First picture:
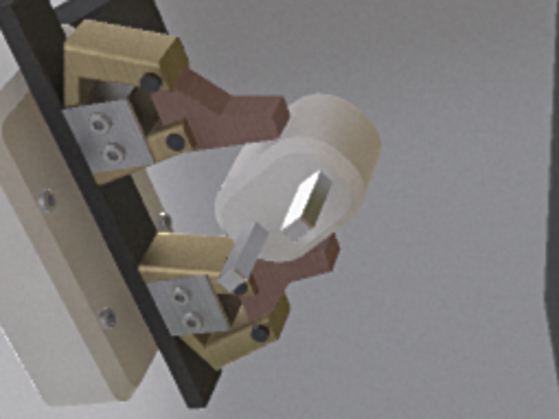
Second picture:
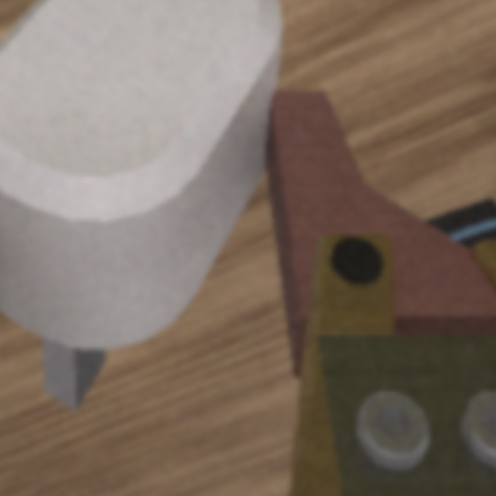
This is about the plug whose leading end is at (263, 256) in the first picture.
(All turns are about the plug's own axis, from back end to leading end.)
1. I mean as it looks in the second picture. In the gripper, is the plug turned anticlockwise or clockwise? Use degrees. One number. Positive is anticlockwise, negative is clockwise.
-30
